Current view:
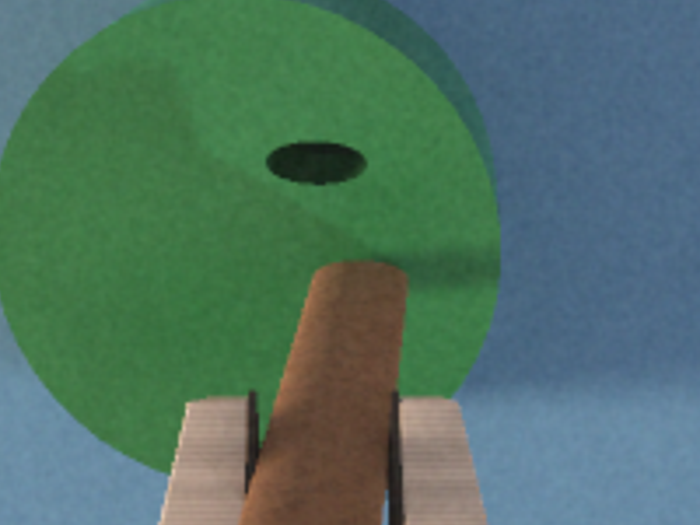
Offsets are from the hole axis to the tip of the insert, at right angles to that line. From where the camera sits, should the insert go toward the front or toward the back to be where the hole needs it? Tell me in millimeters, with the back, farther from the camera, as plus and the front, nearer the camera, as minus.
-10.0 mm
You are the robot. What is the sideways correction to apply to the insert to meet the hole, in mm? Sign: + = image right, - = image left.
-7.6 mm
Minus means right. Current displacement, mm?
-7.6 mm
